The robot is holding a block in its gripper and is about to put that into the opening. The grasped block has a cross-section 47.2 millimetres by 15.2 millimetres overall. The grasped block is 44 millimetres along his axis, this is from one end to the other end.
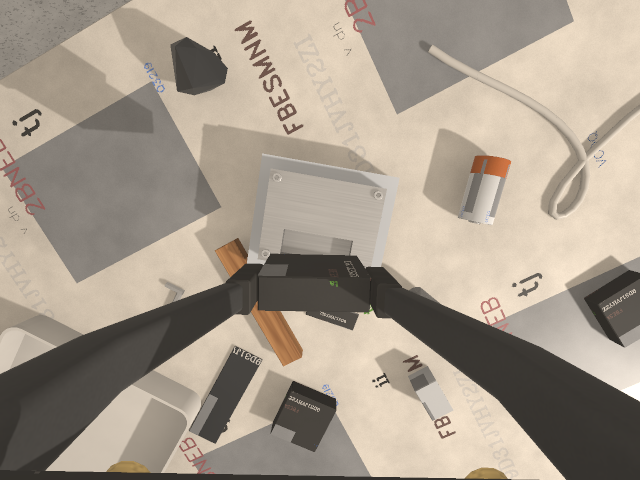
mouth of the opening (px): [316, 247]
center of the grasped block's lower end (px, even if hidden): [313, 267]
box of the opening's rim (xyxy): [279, 228, 353, 266]
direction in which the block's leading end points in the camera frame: [-0.03, -0.17, 0.99]
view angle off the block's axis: 15°
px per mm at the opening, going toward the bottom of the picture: 1.3
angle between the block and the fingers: 3°
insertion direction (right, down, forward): [0.01, -0.16, 0.99]

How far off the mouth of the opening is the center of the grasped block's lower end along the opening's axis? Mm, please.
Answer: Unclear when looking along the axis: roughly 49 to 74 mm. A side view would settle it.
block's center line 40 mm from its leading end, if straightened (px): [310, 290]
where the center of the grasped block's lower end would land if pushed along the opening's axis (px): [316, 247]

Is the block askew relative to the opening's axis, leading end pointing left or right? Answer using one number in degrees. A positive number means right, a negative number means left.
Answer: -3

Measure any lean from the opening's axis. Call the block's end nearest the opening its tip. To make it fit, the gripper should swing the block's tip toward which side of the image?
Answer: Right

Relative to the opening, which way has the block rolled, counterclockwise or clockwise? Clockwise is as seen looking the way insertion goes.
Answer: counterclockwise

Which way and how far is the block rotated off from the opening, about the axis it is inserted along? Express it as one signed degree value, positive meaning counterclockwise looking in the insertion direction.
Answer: +8°

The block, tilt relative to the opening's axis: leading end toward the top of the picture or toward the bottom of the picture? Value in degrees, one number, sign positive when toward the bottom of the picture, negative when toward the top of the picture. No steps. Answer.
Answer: 0
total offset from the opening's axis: 0.1 mm
